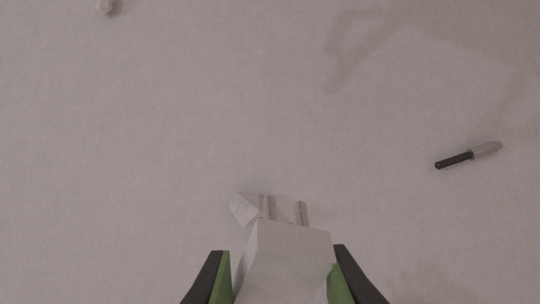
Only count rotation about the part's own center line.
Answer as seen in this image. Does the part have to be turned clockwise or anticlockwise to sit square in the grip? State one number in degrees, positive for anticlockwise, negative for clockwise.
19

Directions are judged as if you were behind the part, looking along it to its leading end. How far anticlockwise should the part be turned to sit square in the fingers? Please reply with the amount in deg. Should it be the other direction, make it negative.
19

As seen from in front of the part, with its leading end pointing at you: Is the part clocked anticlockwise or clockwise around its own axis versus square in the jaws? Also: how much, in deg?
19 degrees anticlockwise
